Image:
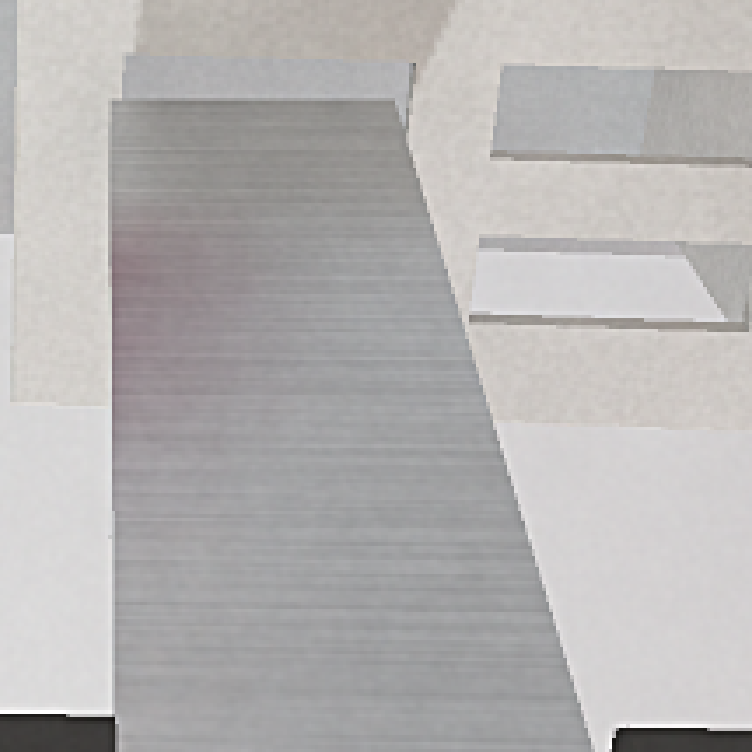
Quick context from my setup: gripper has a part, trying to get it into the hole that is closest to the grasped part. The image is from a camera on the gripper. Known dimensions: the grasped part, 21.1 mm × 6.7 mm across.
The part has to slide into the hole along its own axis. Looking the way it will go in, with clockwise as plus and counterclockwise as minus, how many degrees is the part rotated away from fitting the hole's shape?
-2°

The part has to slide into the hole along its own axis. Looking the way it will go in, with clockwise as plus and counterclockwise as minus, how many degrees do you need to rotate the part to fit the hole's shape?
+2°

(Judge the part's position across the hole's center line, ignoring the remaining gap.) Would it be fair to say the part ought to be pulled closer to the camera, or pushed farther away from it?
pulled

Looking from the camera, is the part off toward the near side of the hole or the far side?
Far side

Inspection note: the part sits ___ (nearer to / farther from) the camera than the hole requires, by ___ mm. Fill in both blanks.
Farther from, 1 mm

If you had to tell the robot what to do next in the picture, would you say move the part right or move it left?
I'd say move it right.

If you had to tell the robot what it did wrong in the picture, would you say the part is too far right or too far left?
I'd say it's too far left.

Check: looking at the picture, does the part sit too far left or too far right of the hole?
Too far left

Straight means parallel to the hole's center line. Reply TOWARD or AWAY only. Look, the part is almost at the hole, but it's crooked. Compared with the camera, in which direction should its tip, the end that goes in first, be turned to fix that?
AWAY

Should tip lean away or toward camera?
away

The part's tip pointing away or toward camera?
toward
